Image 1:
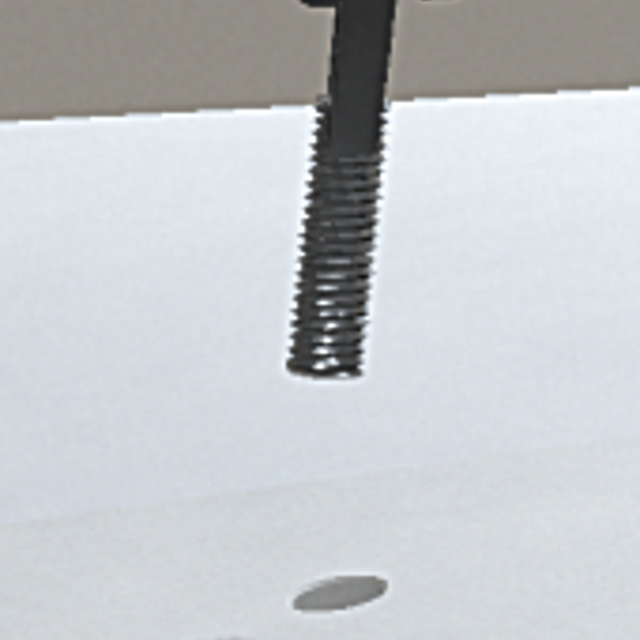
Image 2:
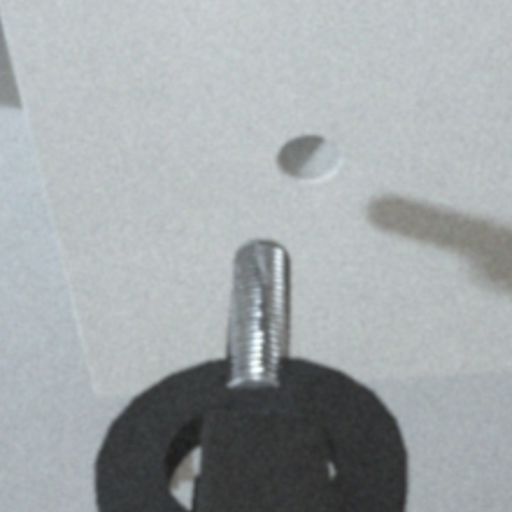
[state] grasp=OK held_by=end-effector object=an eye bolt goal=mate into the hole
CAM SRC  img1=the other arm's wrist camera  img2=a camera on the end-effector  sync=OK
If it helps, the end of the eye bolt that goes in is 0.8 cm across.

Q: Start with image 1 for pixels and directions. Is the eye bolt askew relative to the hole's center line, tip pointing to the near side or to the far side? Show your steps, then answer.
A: If it were straight, the eye bolt would be seen about 76° from end-on
It's seen about 79° from end-on
Its rear end leans 79 - 76 = 3° to the far side, so its tip points to the near side
So: Near side
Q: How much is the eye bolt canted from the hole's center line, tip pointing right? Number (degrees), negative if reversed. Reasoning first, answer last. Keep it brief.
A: Tip at [324, 373]
30 mm back along its center line: [356, 76]
If it were straight, that would be at [292, 78]
The difference has a component of 63.2 px right
At about 10.31 px/mm, that's 63.2 / 10.31 = 6.1 mm
Its rear end leans asin(6.1 / 30) = 12° that way, so its tip points left
So: -12
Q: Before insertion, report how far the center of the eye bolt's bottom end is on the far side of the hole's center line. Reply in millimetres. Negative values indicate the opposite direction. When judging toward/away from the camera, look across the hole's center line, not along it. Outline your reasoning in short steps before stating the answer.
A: Image 1: tip at [324, 373], hole at [337, 593]
Image 2: tip at [262, 260], hole at [309, 160]
Let g be the gap along the axis, d the offset away from image 1's camera, and s the offset to the right in image 1
s ≈ 1.0 mm
In image 1 it looks 21.6 mm out along the axis: 0.95 g + 0.32 d = 21.6
In image 2 it looks -7.7 mm across the axis (right is positive): -1.0 d + 0.02 s = -7.7
Solving: g = 20.1 mm, d = 7.7 mm
So: 7.7
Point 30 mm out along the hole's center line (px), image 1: [305, 295]
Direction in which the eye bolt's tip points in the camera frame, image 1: [-0.11, 0.99, 0.02]
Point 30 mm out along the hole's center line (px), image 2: [325, 317]
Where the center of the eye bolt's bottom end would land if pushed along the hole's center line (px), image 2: [257, 159]
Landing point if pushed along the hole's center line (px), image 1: [344, 566]
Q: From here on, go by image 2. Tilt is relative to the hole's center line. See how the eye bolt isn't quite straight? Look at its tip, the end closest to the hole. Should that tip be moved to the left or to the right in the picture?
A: Left
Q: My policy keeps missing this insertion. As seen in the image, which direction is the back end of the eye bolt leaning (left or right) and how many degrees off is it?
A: Left, 3 degrees
